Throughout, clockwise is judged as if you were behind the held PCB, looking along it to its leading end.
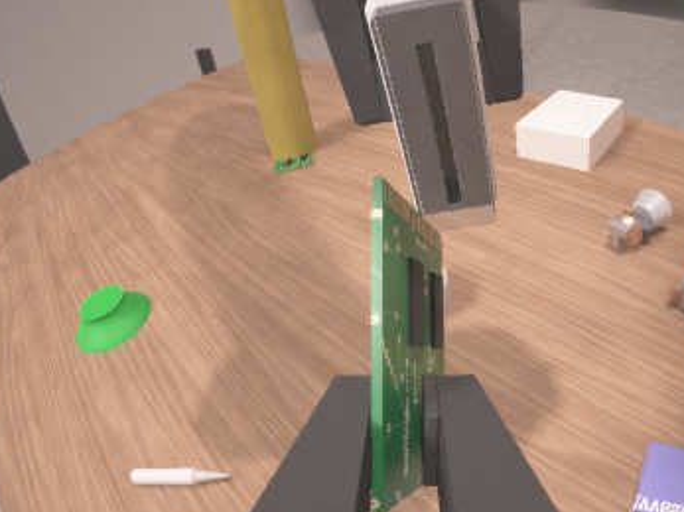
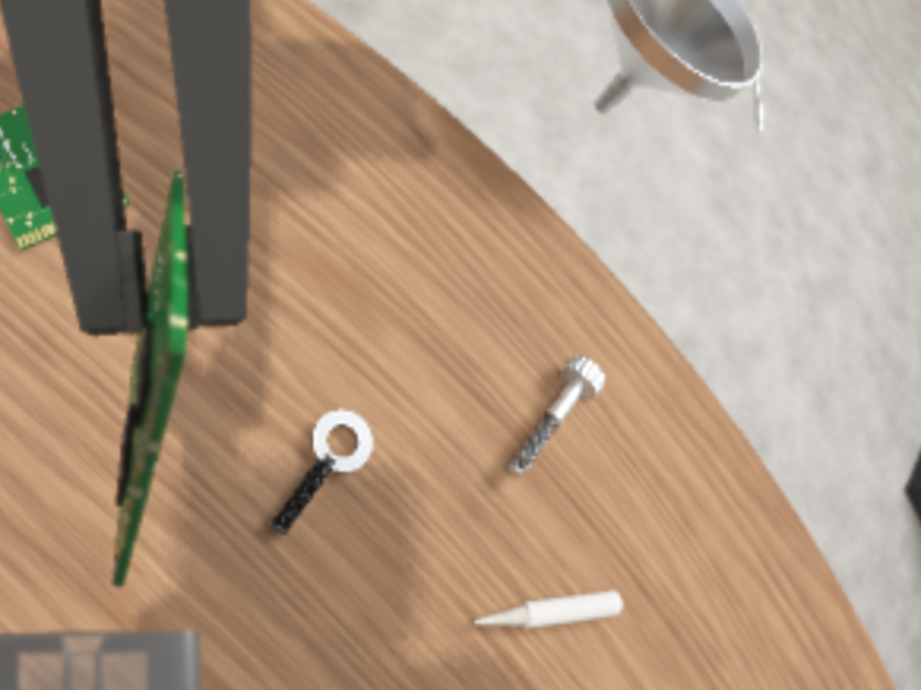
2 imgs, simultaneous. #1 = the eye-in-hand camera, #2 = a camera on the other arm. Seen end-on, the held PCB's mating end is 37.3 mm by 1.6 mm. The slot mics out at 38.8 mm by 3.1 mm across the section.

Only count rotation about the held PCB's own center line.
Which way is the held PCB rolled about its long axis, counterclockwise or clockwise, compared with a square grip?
counterclockwise
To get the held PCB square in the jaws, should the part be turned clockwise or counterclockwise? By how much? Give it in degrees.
18° clockwise
